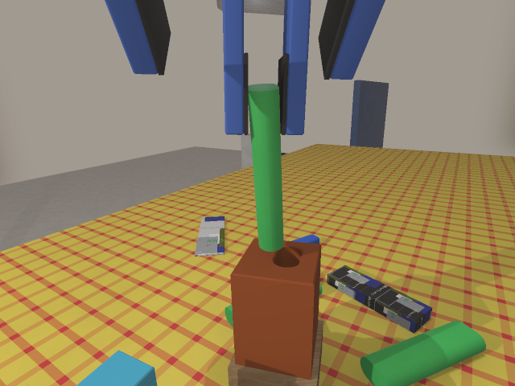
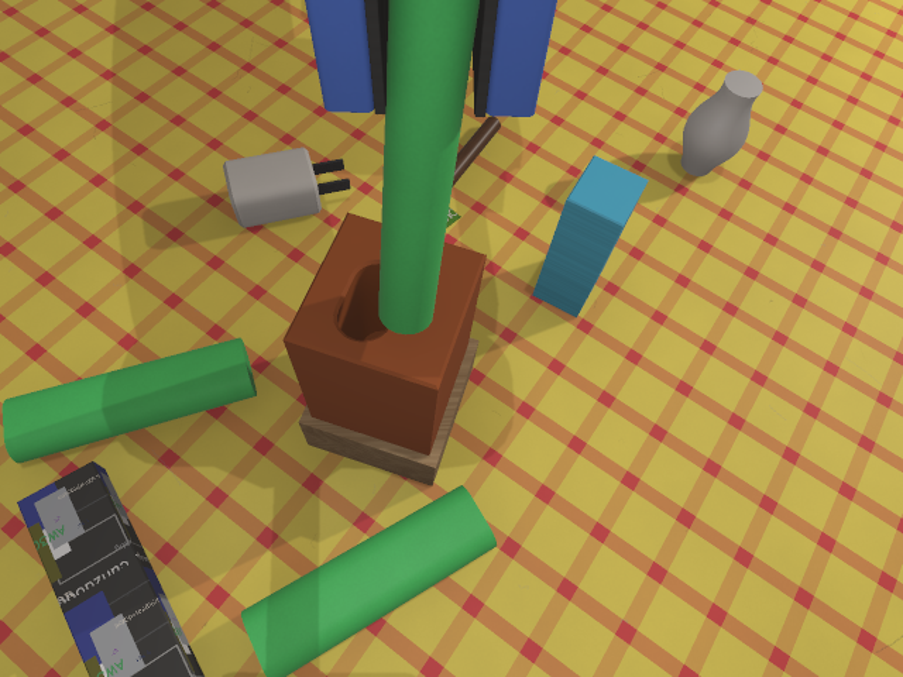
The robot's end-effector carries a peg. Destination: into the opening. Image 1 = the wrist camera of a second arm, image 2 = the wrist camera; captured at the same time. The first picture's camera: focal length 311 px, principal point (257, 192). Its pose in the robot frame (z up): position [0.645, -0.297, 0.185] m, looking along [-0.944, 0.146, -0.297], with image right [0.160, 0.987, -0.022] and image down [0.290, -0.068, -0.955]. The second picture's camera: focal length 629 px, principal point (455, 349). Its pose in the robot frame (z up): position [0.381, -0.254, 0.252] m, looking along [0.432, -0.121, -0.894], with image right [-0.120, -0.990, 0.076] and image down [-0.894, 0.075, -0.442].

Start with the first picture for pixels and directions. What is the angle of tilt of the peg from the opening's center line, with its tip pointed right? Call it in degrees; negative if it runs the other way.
2
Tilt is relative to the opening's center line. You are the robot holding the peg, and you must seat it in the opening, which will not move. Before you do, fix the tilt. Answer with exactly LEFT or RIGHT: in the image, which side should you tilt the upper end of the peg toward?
RIGHT
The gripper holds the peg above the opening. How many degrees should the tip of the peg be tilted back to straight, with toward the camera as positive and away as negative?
+9°
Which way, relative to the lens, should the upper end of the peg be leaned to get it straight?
Away from the lens
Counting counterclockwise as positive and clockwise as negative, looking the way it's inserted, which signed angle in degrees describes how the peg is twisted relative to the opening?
18°
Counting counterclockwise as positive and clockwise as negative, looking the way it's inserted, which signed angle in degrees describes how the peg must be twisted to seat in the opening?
-18°
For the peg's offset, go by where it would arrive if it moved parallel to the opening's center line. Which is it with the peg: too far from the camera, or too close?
Too far from the camera, 3.2 mm.
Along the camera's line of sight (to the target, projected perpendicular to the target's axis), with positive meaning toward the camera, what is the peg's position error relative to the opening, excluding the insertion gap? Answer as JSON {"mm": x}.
{"mm": -3.2}
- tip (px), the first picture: (270, 238)
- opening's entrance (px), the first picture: (288, 255)
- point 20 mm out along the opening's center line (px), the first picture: (288, 225)
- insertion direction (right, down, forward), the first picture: [0.02, 0.95, 0.30]
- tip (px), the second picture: (406, 296)
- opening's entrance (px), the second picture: (370, 299)
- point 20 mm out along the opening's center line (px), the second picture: (367, 260)
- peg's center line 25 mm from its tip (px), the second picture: (412, 231)
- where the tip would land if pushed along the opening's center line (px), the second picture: (406, 313)
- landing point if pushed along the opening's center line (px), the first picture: (270, 252)
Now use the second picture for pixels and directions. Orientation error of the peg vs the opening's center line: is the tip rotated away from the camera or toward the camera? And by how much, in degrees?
toward, 9°
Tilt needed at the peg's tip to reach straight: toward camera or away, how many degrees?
Away, 9°
